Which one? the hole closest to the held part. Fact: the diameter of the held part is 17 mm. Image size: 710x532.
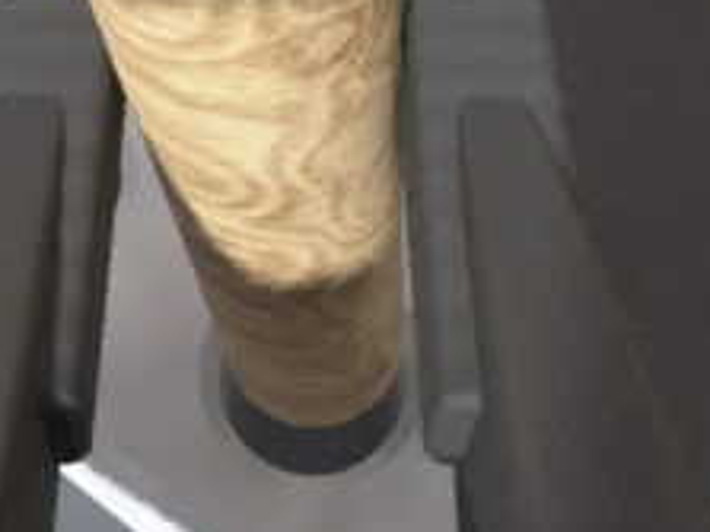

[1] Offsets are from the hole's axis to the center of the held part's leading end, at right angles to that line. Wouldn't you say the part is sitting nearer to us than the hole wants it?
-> No

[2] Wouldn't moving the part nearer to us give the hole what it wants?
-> Yes

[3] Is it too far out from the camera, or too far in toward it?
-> Too far out from the camera, 2 mm.

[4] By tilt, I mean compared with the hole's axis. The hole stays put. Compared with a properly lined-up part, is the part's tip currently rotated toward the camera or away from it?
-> The tip is rotated 3.0° away from the camera.

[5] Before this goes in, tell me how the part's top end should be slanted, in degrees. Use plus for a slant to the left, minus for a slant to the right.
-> -3.9°

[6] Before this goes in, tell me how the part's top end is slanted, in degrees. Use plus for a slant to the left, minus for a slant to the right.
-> +3.9°

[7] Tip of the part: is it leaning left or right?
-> Right.
